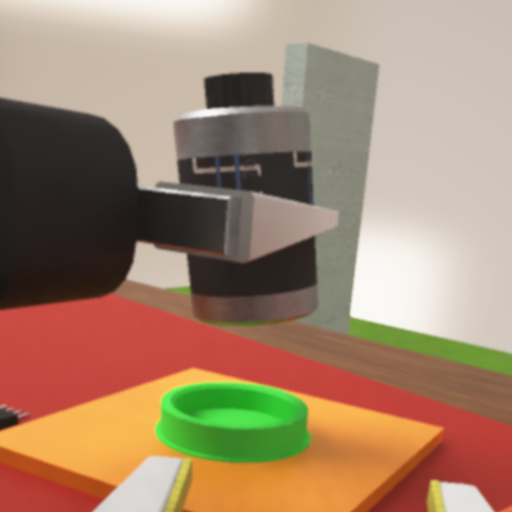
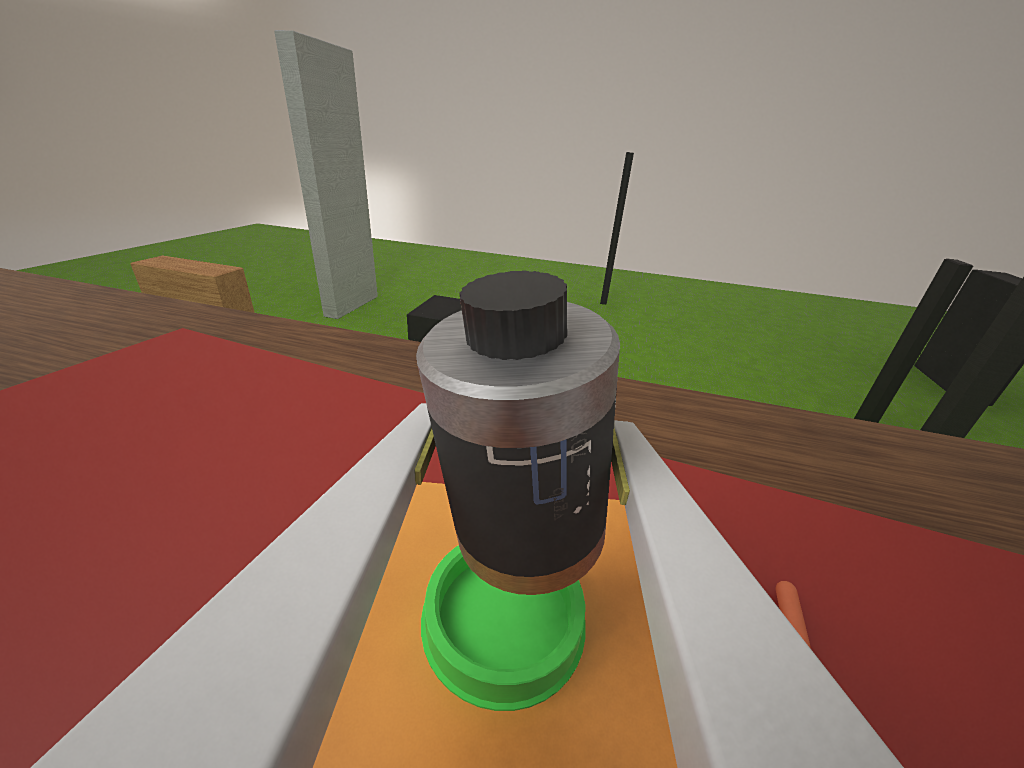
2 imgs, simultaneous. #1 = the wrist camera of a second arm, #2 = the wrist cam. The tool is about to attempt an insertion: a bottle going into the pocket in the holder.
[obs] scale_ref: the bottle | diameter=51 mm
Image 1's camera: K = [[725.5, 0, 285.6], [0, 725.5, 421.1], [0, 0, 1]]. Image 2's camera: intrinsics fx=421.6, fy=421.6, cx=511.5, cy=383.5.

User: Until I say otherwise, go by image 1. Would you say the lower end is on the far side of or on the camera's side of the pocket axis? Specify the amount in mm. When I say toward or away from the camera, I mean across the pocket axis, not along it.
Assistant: 3.2 mm to the camera's side

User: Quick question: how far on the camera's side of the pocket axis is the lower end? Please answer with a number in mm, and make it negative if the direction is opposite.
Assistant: 3.2

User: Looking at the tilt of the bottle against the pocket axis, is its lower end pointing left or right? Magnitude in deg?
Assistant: 8° right

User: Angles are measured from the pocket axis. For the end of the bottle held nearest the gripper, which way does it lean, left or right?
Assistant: left

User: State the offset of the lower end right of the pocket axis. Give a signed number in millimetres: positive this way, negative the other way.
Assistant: 6.0
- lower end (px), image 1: (256, 313)
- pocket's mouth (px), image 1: (235, 402)
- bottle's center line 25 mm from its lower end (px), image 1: (251, 251)
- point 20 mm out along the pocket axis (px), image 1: (238, 357)
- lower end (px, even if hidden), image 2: (530, 527)
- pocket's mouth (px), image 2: (505, 595)
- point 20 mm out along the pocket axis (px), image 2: (508, 562)
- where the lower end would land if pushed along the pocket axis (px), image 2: (522, 596)
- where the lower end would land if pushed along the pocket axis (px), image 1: (249, 405)

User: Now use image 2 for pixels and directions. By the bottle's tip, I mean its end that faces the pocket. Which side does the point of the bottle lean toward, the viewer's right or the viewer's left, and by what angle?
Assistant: The viewer's right, 7°

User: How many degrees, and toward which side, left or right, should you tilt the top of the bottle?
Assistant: 7 degrees, right
